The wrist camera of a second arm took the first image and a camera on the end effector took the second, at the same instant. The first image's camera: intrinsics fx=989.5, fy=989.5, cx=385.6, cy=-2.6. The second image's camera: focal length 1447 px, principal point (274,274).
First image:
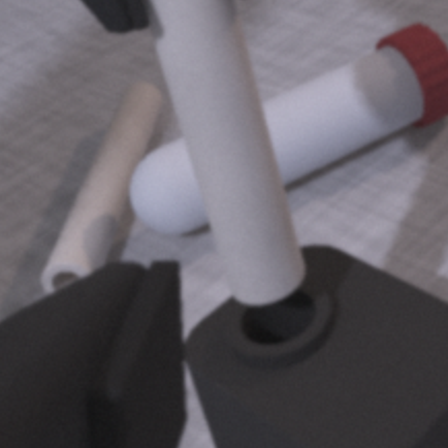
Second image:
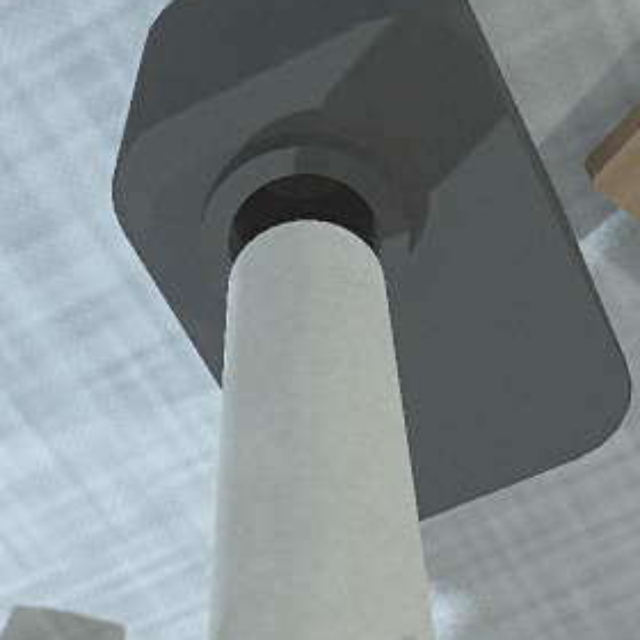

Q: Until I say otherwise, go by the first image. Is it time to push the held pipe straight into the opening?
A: Yes. It's lined up and straight, so guide it straight in.

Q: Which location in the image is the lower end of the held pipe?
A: (267,277)

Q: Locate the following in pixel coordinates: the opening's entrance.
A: (278,315)

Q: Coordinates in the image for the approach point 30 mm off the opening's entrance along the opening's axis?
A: (242,191)

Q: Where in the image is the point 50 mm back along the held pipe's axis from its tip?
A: (202,49)

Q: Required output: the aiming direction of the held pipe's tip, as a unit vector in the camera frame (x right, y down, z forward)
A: [0.17, 0.89, 0.42]

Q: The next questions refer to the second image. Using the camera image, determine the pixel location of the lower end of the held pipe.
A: (306,290)

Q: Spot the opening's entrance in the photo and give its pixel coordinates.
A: (304,243)

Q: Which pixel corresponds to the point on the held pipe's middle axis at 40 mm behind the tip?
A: (318,569)

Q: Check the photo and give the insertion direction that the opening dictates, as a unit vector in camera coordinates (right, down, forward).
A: [0.00, -0.47, 0.88]

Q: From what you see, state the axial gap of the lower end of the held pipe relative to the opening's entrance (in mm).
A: 9.8 mm

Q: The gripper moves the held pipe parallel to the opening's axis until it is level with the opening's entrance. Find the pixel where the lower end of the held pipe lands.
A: (304,243)

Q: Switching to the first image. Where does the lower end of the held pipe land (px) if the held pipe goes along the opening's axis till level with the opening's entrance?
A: (278,315)
